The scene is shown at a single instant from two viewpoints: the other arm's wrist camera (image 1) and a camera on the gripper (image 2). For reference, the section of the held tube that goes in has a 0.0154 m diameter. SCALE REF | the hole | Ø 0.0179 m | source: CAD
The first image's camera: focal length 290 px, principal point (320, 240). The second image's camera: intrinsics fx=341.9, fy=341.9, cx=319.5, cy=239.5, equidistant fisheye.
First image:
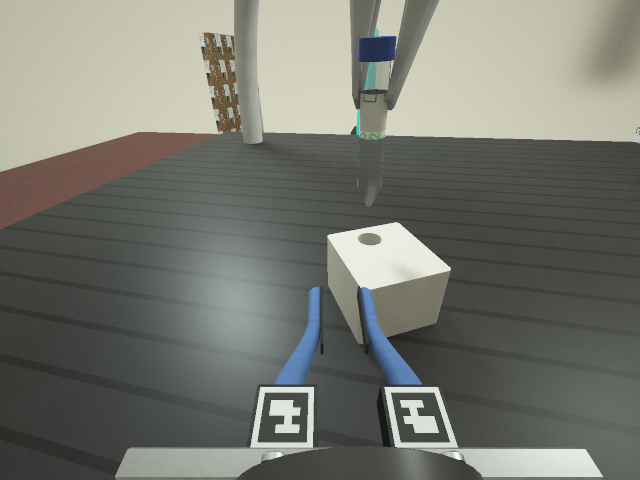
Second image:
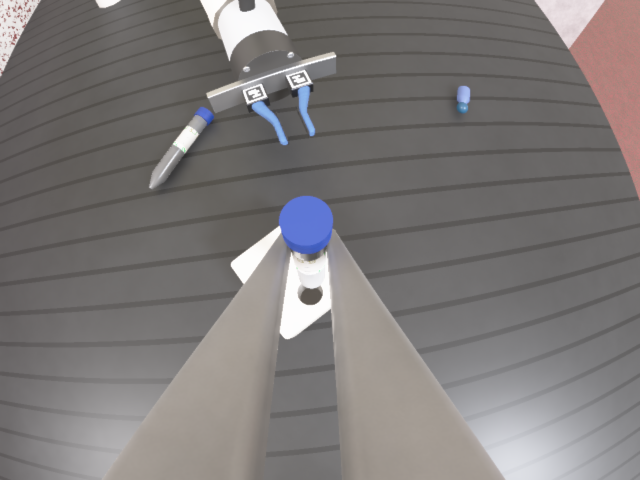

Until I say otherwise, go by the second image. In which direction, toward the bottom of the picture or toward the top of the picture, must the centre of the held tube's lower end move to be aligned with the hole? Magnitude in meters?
down, 0.004 m

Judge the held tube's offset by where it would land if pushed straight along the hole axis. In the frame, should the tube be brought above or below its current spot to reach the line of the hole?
Below

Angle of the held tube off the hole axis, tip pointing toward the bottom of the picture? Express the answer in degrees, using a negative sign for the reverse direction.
4.5

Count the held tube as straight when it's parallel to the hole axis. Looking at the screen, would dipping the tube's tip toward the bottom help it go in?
No

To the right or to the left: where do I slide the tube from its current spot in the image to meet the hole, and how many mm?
To the left, 2 mm

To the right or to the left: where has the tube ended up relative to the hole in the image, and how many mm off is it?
To the right, 2 mm
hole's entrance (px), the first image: (369, 238)
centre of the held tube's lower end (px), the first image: (368, 205)
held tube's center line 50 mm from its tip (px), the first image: (372, 130)
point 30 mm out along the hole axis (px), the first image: (372, 202)
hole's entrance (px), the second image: (310, 292)
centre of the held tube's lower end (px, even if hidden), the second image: (312, 280)
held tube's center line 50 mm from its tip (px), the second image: (309, 257)
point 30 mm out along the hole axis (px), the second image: (308, 287)
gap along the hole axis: 0.030 m
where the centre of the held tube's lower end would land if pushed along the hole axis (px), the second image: (313, 286)
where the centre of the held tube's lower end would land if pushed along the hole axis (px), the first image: (365, 241)

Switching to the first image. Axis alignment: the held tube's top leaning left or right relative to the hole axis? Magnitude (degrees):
left, 0.7°

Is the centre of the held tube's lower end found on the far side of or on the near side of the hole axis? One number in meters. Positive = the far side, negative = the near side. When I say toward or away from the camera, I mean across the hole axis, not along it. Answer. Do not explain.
-0.004
